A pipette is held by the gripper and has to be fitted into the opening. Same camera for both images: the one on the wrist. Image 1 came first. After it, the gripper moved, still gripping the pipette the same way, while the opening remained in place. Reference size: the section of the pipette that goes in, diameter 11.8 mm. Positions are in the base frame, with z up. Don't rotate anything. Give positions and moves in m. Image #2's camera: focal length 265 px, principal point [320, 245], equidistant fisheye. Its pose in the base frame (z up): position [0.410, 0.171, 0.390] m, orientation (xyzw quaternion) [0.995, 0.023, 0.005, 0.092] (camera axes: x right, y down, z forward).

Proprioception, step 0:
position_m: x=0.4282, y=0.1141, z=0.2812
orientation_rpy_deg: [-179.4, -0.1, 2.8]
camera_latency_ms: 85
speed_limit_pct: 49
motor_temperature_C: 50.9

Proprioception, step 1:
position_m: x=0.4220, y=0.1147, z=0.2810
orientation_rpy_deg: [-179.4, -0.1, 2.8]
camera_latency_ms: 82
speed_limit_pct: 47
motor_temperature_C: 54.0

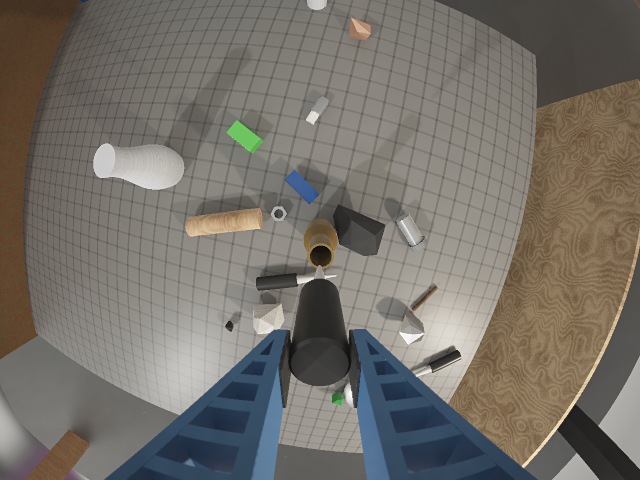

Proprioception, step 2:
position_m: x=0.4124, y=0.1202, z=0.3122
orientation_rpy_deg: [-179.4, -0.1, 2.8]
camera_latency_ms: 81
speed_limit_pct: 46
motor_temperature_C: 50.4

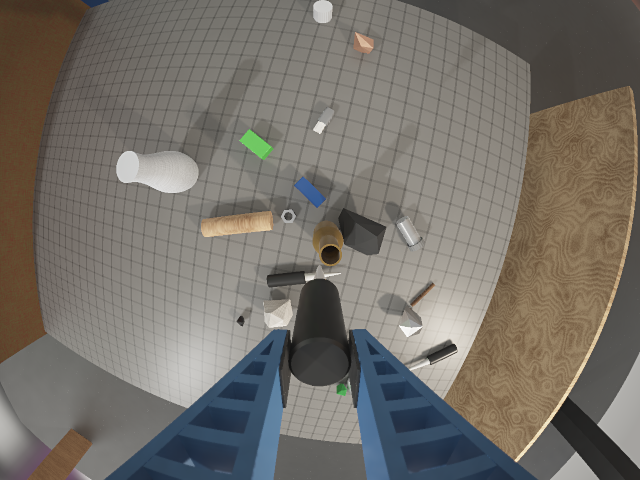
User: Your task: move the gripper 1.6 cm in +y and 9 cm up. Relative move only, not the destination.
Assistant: x=0.0000, y=0.0160, z=0.0900
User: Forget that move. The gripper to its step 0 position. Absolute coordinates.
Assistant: x=0.4282, y=0.1141, z=0.2812
